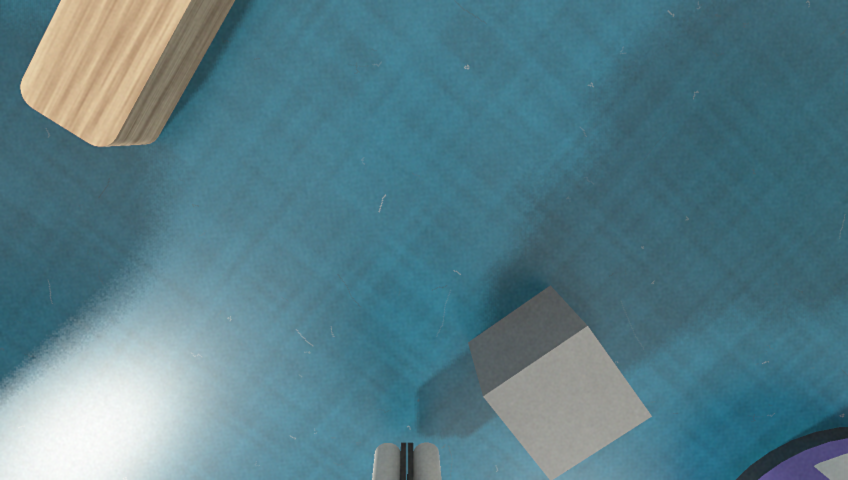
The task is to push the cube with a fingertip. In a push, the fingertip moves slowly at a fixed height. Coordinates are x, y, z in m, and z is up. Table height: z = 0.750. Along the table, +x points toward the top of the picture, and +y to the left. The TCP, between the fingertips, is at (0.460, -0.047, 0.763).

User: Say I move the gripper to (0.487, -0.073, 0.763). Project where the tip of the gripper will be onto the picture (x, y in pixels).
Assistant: (507, 377)

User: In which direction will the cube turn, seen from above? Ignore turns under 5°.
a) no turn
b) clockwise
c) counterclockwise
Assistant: b
